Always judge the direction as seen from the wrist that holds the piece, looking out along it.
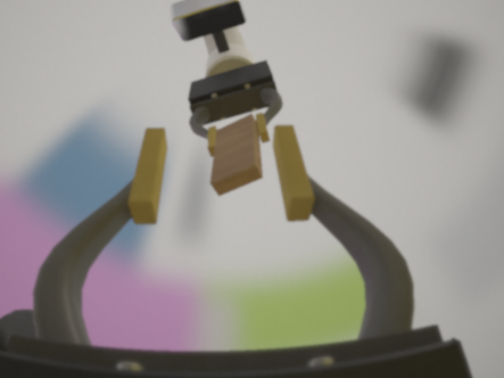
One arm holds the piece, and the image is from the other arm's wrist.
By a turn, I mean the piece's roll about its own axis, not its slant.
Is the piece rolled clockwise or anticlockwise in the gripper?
clockwise

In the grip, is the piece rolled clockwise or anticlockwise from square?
clockwise
